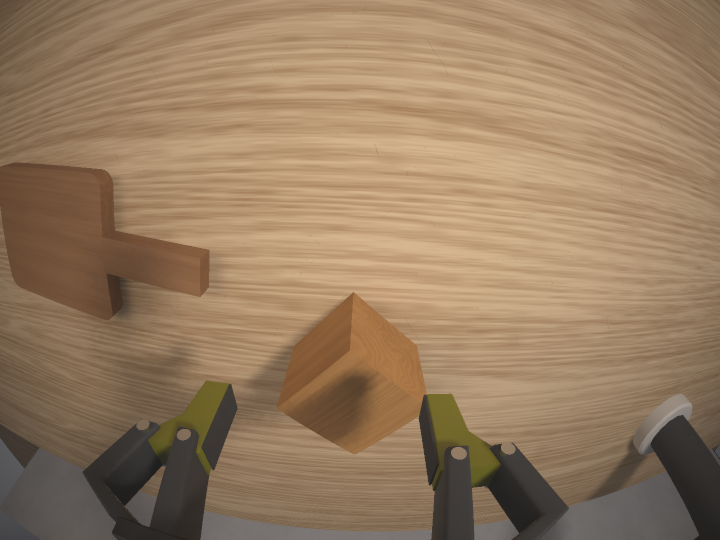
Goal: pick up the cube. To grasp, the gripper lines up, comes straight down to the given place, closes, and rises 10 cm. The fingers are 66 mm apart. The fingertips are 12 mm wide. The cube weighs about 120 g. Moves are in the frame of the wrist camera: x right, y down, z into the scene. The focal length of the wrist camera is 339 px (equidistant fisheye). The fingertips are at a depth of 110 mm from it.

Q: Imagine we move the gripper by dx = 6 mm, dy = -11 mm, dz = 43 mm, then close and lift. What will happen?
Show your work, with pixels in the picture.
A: Open fingertips: (276, 343) and (418, 348)
Their height above the table: 55 mm
Way in: clear.
The fingers overlap it by 3 mm from their tips.
They meet a corner or a slope.
That's too steep for friction to hold.
Answer: It slips out as the fingers close.

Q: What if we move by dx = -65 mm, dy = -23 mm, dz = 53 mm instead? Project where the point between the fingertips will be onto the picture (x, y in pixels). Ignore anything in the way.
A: (211, 315)

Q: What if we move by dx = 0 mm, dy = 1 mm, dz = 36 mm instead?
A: (333, 375)
